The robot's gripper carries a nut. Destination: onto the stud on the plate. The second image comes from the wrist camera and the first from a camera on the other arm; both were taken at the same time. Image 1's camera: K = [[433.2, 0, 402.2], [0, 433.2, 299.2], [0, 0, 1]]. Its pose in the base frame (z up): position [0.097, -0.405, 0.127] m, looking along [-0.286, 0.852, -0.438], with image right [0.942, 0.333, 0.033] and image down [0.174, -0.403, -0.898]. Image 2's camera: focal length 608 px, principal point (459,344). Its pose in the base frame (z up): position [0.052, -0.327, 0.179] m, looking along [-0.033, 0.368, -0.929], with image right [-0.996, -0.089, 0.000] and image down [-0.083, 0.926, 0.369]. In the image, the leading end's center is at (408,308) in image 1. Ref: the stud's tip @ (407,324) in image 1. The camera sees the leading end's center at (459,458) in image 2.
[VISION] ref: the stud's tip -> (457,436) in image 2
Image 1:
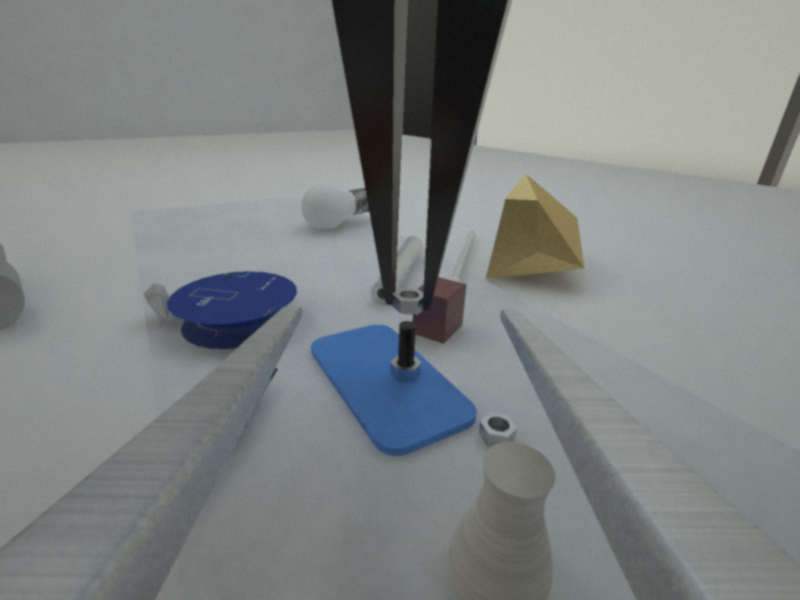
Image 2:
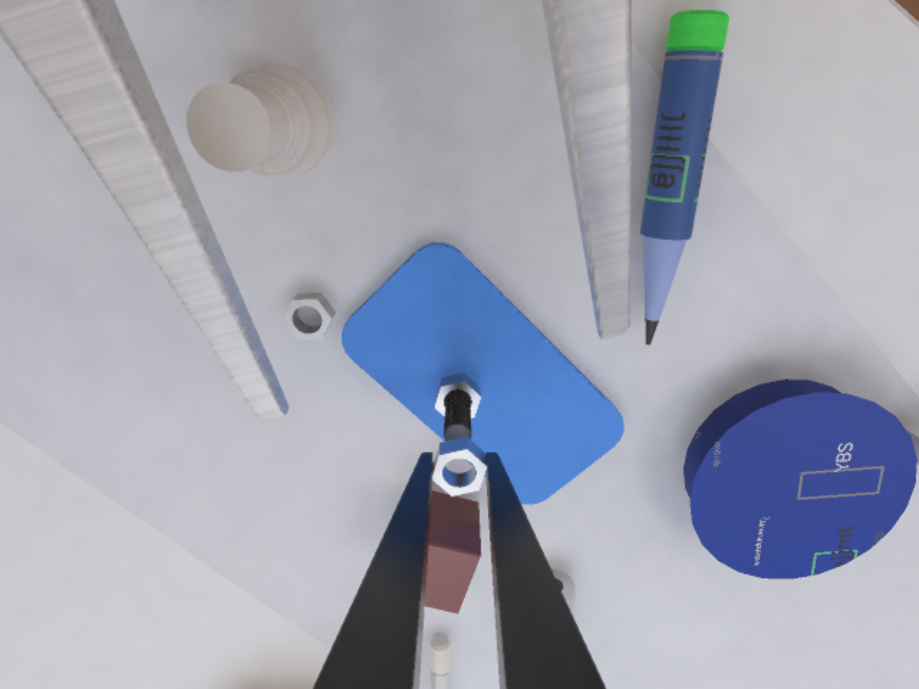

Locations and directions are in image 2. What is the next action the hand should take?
Move the nut 3.1 mm closer to the camera. Then guide it straight on.
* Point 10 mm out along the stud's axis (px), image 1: (408,304)
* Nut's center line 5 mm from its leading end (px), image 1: (409,298)
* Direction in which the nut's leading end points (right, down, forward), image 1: [-0.03, 0.90, 0.44]
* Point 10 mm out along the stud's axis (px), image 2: (457,455)
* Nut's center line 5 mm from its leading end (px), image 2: (459,469)
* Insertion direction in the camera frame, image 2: [0.00, -0.37, 0.93]
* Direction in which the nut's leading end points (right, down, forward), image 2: [0.00, -0.37, 0.93]
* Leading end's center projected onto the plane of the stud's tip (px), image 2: (459,445)
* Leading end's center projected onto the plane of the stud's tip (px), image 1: (408,321)

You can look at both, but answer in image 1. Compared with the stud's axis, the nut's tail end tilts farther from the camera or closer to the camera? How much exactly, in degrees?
0°
